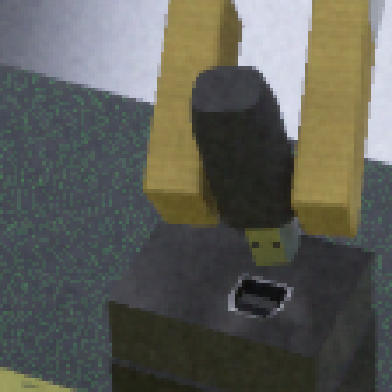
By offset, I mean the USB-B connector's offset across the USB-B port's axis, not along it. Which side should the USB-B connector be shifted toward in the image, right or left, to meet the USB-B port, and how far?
Left, 3 mm
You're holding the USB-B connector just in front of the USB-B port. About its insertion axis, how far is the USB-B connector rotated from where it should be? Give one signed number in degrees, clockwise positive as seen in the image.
-14.4°
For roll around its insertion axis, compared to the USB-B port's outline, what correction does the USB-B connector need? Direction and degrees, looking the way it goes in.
Clockwise 14.4°
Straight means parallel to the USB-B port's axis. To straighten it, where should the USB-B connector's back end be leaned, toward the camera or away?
It should be leaned away from the camera.
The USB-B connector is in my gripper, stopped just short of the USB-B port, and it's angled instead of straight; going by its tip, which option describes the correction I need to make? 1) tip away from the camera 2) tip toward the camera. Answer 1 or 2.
2
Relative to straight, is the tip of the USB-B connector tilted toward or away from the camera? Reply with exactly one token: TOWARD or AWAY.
AWAY
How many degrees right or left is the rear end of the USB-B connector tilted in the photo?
9.5° left.
